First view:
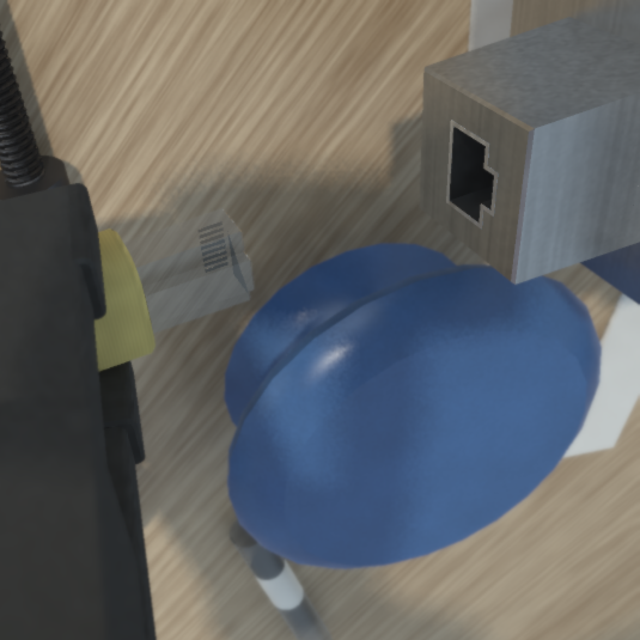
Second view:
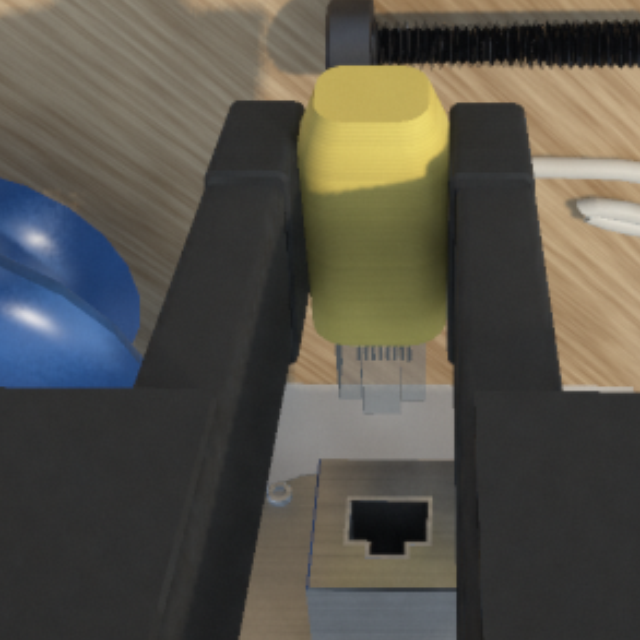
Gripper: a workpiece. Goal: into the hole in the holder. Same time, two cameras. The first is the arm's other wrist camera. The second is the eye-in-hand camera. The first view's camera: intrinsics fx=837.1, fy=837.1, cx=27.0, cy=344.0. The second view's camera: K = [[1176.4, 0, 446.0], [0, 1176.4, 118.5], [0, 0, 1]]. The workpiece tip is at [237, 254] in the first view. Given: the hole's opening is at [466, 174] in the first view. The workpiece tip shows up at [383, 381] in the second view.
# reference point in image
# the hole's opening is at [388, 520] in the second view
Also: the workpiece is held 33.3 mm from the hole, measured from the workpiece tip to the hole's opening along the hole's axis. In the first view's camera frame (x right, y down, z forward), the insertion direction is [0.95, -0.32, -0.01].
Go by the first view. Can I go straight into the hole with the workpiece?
Yes. It's lined up and straight, so push it straight in.
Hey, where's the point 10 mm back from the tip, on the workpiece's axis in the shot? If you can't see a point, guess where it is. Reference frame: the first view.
[169, 277]
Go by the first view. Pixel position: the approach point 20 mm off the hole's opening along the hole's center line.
[329, 222]
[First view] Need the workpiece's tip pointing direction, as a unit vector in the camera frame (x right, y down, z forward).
[0.94, -0.33, -0.01]
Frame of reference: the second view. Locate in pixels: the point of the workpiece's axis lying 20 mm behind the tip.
[379, 279]
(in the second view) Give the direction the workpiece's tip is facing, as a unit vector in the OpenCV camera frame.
[-0.01, 0.78, 0.62]
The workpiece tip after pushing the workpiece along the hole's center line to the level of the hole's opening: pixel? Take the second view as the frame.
[387, 520]
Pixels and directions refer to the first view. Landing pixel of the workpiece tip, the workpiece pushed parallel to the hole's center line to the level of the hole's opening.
[466, 175]
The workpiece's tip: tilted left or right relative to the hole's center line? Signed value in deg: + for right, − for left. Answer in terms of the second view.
0
